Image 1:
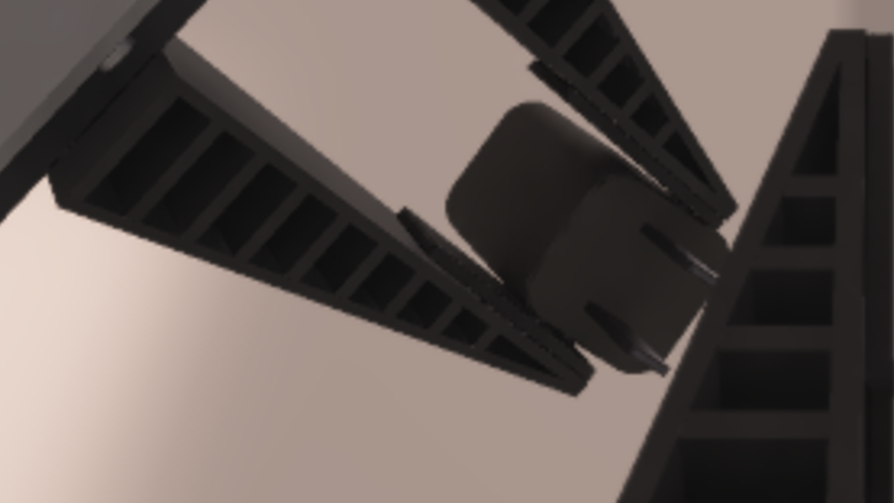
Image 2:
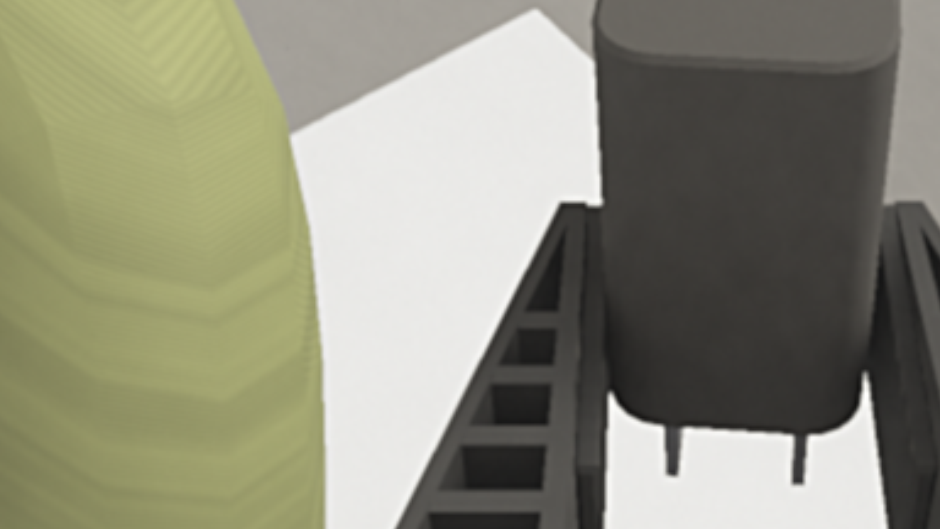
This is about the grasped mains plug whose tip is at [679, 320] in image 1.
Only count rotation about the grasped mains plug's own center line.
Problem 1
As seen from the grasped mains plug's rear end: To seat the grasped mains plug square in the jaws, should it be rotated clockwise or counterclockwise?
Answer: Counterclockwise
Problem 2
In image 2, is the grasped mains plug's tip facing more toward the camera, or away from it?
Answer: Away
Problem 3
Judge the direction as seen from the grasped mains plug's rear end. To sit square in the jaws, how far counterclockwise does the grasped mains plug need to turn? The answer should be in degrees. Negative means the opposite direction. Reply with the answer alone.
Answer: 6
